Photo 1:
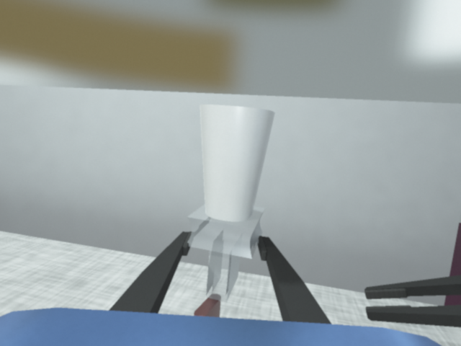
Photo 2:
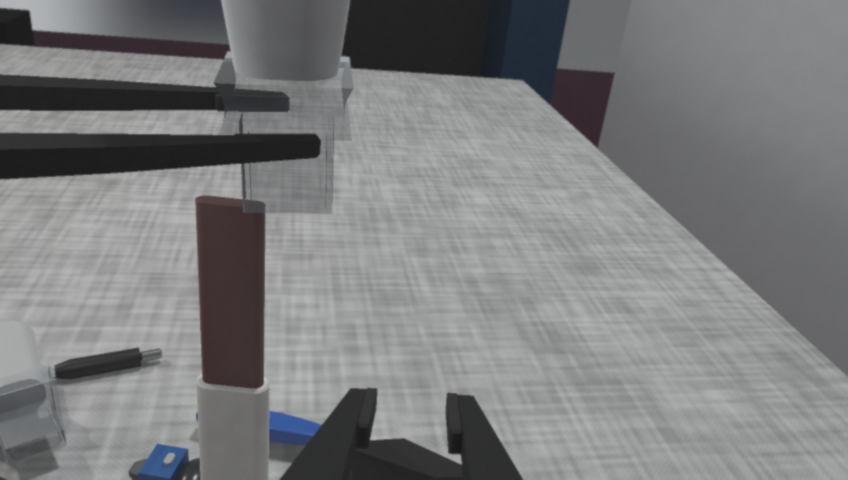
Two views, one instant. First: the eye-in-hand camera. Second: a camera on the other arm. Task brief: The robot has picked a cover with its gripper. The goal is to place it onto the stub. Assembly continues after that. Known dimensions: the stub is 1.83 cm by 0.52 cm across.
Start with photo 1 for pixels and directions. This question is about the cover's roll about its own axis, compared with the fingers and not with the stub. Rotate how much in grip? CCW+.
+14°

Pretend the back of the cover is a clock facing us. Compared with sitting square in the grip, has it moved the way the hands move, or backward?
It has moved the way the hands move, 14°.

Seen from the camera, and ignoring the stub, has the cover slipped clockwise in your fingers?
Yes

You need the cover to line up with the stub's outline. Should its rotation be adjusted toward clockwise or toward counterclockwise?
It should be adjusted toward clockwise.

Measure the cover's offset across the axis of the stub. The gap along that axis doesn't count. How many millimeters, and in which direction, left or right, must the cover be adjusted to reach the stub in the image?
6.0 mm, left

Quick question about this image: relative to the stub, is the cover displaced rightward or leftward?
It's displaced rightward.

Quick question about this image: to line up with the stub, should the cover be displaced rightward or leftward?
It should be displaced leftward.

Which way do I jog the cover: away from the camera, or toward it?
toward

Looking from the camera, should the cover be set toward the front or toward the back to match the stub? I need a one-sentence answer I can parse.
It should be set toward the front.

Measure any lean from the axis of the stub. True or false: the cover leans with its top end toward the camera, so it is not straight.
True
